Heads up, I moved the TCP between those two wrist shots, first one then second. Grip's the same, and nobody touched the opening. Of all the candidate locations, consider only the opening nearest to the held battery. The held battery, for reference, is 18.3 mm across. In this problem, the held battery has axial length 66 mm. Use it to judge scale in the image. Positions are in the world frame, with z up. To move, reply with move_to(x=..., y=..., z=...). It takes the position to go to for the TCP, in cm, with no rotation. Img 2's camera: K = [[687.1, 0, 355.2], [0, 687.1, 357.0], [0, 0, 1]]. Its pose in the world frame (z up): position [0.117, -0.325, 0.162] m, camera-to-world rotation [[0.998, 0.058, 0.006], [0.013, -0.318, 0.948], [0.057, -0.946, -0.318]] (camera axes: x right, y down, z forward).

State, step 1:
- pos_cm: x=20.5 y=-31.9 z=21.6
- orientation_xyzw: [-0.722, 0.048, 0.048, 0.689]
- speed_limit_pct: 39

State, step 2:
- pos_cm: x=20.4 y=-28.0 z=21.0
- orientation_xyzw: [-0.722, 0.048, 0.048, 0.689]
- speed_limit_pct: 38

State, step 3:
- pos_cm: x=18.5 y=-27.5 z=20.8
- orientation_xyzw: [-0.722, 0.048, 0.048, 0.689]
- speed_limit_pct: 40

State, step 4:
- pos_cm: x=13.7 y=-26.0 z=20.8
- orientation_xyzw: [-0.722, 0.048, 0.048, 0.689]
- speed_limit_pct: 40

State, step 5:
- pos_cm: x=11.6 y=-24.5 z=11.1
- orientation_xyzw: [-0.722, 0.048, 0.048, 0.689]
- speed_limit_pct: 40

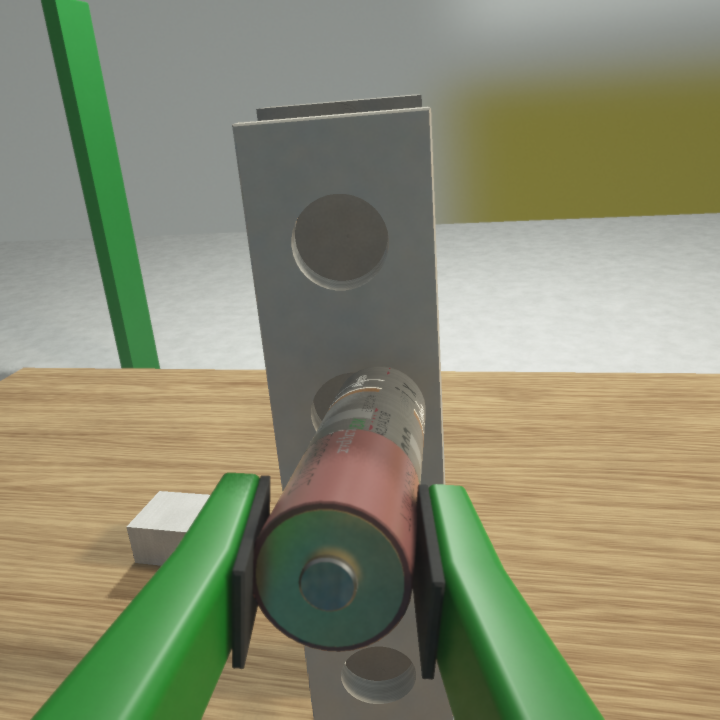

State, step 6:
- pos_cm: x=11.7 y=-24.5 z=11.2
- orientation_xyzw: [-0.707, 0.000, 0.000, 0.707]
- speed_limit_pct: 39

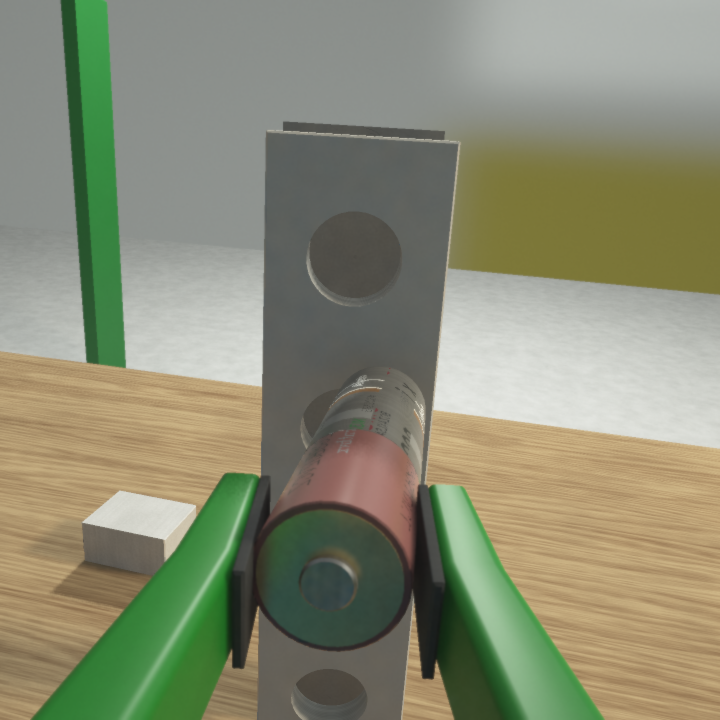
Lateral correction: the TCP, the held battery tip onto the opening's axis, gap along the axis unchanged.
move_to(x=11.0, y=-24.5, z=10.4)

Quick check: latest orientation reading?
[-0.707, 0.000, 0.000, 0.707]

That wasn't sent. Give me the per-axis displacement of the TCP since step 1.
x=-8.8 y=7.4 z=-10.4
